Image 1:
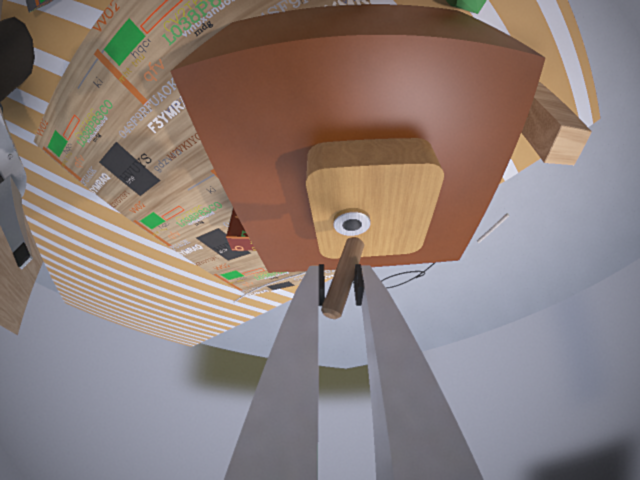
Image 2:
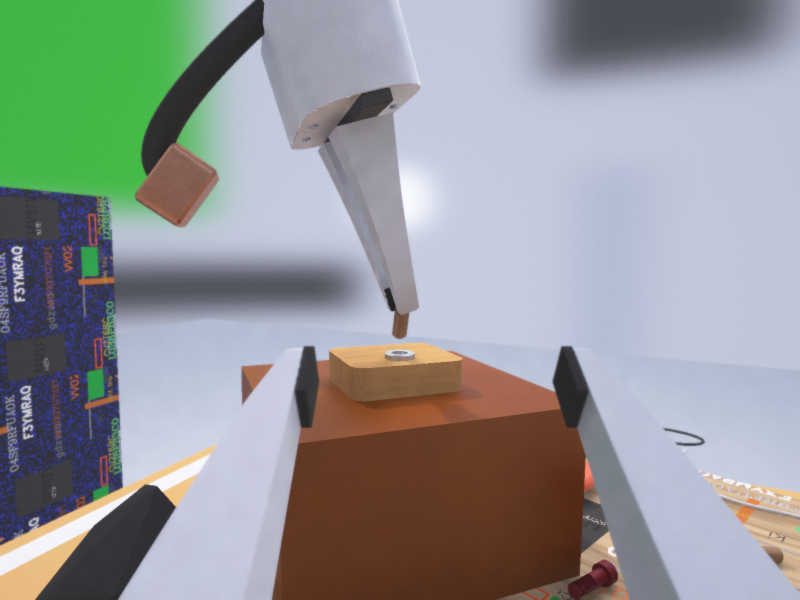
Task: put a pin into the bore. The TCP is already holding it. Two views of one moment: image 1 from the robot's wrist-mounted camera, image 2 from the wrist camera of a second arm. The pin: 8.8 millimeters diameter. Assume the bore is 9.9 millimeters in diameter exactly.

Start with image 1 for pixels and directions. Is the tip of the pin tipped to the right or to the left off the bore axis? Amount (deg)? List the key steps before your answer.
Tip at (356, 241)
30 mm back along its center line: (336, 297)
If it were straight, that would be at (360, 300)
The difference has a component of 23.9 px to the left
At about 2.41 px/mm, that's 23.9 / 2.41 = 9.9 mm
Its tail end leans asin(9.9 / 30) = 19° that way, so its tip points to the right
Answer: 19° right
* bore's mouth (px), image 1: (352, 225)
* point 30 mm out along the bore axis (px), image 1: (356, 280)
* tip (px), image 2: (399, 336)
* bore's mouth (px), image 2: (399, 352)
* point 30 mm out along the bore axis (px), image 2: (400, 302)
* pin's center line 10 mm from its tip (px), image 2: (400, 321)
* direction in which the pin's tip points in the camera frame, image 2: [-0.11, 0.90, 0.41]
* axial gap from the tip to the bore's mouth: 9.6 mm
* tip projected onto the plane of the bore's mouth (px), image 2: (398, 352)
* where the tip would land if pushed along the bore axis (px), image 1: (354, 224)
